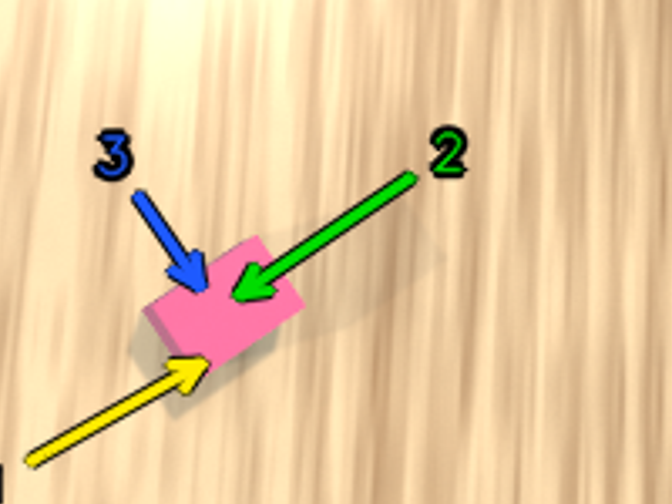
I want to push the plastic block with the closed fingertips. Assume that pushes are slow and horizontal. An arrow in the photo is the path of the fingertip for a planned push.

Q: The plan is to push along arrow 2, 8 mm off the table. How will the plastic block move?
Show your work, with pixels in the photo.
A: The push goes from (410, 178) to (239, 294).
In the photo, it goes mostly left.
The center of mass is at (220, 307).
The push's line passes through the center of mass.
Pushing left, through the center of mass, slides it with almost no turn.
Answer: It slides along with almost no turn.
